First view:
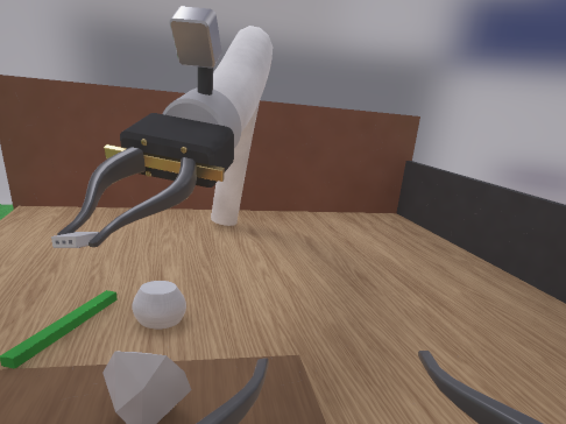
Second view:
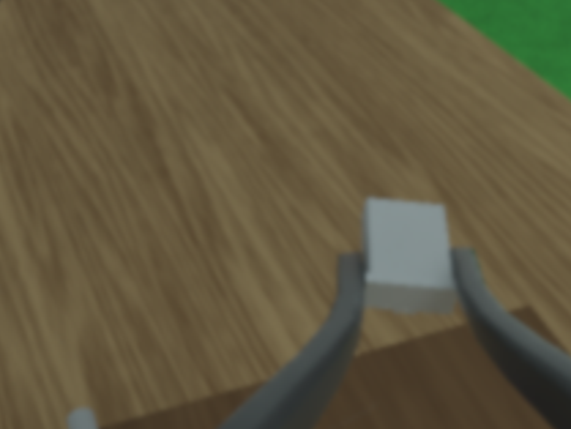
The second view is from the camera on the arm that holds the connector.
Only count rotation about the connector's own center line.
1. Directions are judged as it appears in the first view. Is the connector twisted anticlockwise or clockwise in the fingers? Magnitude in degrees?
Anticlockwise, 12 degrees
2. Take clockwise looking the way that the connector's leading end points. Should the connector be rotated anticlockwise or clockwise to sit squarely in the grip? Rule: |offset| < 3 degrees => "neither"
Anticlockwise
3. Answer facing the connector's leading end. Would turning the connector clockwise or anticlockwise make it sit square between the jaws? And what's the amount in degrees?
Clockwise, 12 degrees
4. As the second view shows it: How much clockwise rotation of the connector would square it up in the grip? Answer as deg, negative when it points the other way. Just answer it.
-12
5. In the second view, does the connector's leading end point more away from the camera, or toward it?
Away
